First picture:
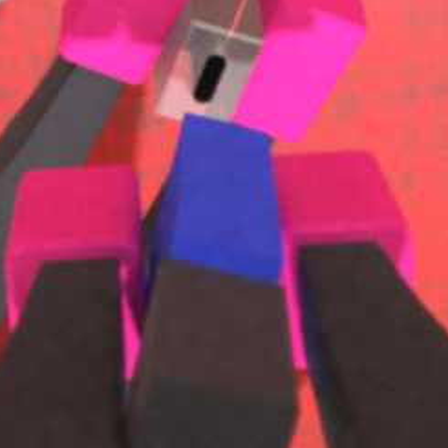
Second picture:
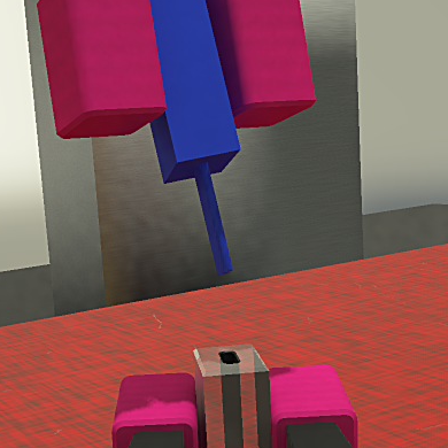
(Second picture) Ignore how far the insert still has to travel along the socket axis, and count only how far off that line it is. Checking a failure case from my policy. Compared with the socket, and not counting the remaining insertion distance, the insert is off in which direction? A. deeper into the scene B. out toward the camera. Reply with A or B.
B
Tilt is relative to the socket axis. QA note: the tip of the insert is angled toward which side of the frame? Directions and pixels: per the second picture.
Right
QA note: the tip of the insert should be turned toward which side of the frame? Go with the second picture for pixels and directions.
Left
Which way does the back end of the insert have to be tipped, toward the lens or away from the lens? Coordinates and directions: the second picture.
Toward the lens
